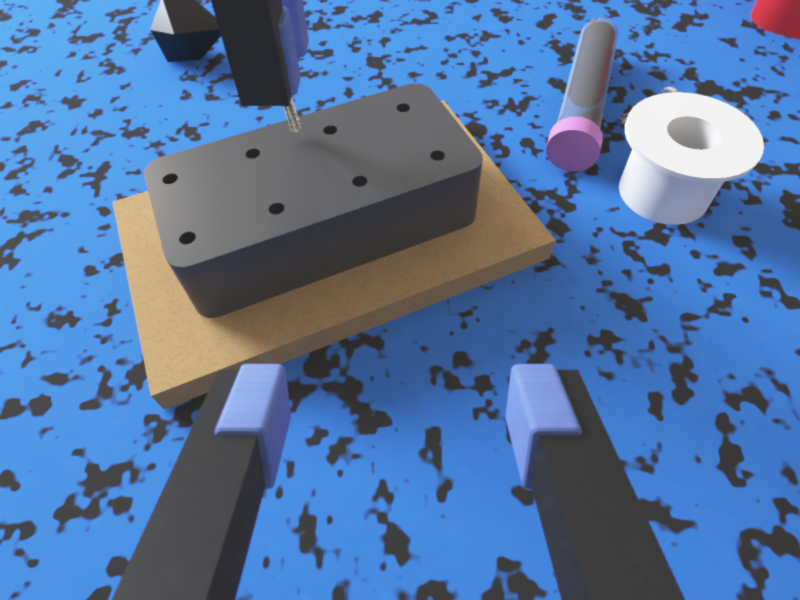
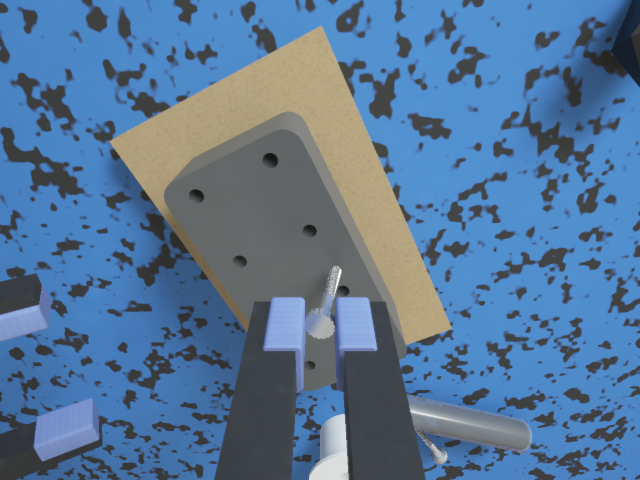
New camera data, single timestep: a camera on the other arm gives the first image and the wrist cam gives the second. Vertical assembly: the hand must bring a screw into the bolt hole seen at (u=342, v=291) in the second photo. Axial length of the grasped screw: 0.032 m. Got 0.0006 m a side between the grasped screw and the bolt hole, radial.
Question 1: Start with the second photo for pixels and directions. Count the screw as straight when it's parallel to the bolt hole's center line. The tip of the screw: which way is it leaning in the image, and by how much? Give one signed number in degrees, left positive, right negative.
-11°

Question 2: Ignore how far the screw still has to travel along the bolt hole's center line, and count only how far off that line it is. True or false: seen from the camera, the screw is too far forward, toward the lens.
True

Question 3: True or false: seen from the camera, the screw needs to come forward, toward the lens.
False

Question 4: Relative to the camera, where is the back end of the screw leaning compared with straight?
Toward the camera

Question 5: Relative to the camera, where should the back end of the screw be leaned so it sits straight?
Away from the camera

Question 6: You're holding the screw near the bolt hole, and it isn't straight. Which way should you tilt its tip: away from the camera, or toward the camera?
toward

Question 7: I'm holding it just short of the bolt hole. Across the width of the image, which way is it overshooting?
To the left.
